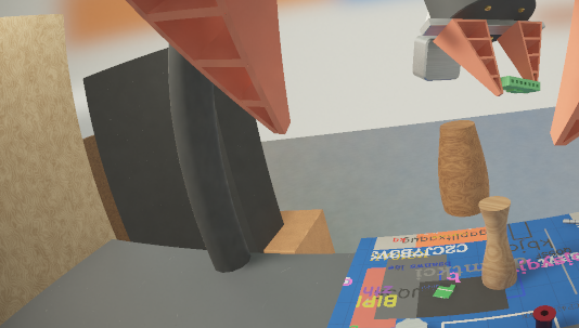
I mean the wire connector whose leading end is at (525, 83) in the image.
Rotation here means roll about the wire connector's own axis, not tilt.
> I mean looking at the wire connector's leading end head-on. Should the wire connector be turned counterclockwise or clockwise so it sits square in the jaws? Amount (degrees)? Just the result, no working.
Counterclockwise, 13 degrees
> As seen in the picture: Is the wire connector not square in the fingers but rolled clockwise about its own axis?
Yes
